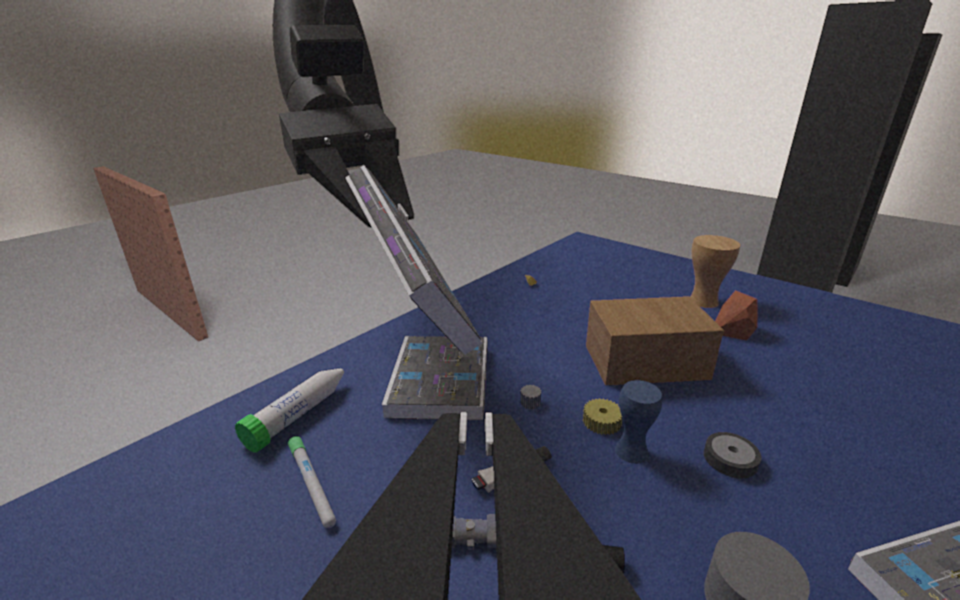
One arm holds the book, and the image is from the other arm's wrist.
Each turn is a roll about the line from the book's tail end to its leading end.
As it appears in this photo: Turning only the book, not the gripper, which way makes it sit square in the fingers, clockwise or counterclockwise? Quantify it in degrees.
30° clockwise
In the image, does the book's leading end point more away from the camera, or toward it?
toward
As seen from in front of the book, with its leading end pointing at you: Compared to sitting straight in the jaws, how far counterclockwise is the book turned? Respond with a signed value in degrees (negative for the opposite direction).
30
